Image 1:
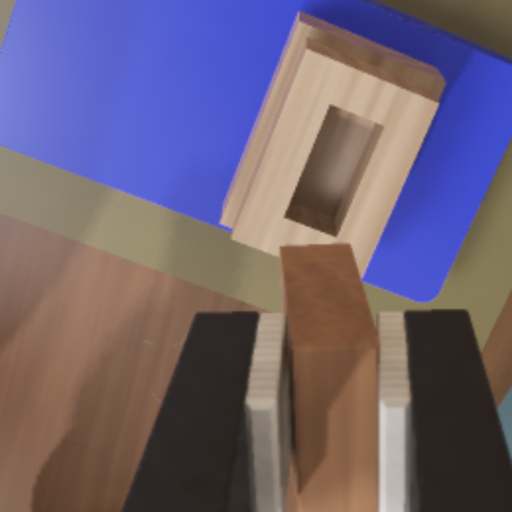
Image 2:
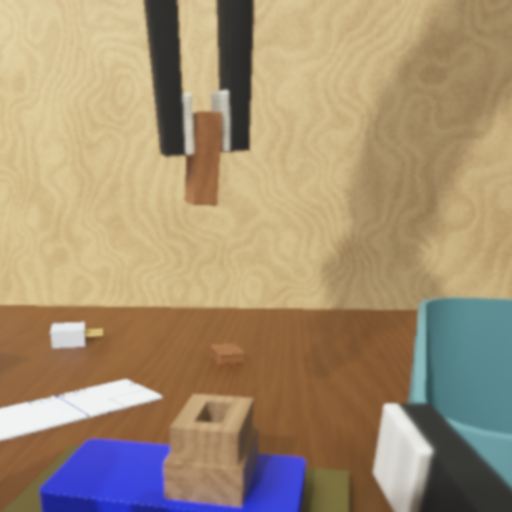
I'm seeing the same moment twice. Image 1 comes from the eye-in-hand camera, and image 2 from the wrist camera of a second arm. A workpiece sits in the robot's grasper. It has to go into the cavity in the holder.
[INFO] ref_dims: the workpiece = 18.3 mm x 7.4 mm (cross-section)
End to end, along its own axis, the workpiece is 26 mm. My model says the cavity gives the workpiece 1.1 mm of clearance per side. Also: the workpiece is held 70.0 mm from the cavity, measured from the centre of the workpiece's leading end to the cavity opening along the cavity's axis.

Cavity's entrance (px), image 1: (333, 172)
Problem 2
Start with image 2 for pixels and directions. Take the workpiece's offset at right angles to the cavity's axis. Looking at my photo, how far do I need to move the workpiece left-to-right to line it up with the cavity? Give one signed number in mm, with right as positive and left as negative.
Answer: +4.2 mm
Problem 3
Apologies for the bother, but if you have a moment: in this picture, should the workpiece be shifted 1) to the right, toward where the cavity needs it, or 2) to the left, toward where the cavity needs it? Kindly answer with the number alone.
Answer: 1
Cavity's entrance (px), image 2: (213, 411)
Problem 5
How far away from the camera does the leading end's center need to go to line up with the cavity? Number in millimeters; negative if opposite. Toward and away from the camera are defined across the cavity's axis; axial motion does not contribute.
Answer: -1.2
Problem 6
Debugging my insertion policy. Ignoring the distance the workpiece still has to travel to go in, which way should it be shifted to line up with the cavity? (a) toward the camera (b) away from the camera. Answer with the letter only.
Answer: a
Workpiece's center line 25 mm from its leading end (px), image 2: (204, 117)
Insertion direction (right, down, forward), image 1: [-0.06, -0.35, 0.93]
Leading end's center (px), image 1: (316, 323)
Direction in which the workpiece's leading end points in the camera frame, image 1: [-0.12, -0.37, 0.92]
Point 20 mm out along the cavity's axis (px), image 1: (337, 207)
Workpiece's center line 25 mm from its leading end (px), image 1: (337, 436)
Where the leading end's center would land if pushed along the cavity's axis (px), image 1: (309, 161)
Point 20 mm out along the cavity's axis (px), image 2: (213, 357)
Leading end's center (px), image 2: (200, 203)
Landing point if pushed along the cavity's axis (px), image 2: (201, 410)
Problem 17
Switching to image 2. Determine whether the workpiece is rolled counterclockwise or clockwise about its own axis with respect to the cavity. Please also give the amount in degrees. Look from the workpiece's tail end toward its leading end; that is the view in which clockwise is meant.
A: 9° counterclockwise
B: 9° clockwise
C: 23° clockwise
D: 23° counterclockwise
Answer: D
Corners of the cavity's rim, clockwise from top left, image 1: (329, 104), (384, 126), (336, 237), (283, 217)
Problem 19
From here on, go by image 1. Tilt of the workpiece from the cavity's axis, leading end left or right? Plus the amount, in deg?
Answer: Left, 3°
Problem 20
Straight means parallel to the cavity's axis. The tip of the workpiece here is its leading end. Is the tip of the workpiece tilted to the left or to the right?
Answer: The tip is tilted to the left.
